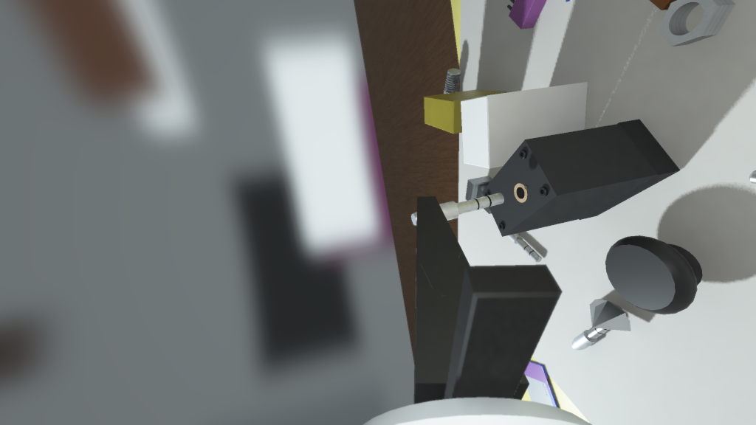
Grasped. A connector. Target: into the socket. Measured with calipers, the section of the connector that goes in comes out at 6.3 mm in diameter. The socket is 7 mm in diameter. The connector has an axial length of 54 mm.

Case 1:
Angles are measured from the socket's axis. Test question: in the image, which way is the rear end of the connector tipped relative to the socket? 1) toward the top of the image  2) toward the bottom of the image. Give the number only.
2
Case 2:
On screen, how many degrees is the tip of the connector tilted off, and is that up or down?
2°, up
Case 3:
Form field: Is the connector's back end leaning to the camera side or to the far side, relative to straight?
The back end leans 3° to the camera side.
